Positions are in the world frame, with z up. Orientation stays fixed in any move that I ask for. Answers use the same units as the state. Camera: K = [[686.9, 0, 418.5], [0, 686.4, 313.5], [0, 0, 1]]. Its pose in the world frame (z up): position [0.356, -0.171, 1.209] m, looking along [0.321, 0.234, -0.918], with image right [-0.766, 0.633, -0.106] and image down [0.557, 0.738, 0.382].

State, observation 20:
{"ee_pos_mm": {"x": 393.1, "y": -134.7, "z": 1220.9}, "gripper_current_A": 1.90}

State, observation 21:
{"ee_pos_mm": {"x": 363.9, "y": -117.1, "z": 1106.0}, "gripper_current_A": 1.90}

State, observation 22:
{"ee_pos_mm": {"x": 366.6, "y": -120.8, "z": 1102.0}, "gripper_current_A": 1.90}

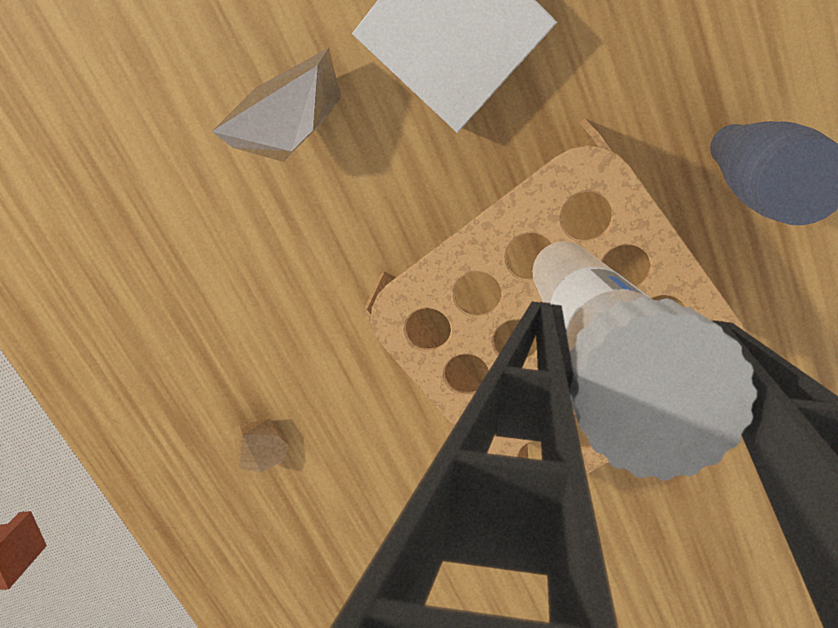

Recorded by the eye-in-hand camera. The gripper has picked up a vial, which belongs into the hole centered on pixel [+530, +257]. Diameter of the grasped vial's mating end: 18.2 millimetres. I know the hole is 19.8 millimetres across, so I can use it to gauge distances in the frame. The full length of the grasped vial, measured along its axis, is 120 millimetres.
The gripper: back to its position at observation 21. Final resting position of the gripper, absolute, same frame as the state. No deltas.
{"x": 363.9, "y": -117.1, "z": 1106.0}
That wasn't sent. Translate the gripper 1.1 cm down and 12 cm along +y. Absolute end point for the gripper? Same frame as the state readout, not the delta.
{"x": 366.6, "y": -0.8, "z": 1091.0}
